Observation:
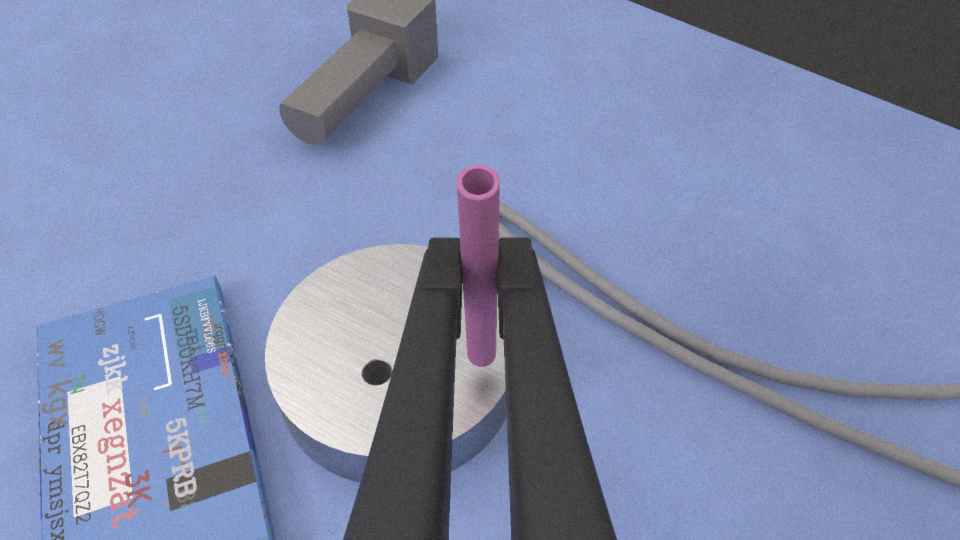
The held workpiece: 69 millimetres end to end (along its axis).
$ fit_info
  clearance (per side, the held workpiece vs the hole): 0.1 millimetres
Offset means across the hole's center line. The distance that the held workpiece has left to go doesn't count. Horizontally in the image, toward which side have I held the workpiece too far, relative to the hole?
The right.
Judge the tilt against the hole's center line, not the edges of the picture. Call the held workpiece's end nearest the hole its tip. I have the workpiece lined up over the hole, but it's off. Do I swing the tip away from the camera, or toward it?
Toward the camera.
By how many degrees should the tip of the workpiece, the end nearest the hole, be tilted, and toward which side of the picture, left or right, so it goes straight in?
2° to the left
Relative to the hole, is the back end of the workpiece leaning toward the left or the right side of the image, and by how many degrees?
Toward the left side, 2 degrees
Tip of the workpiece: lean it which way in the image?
Left
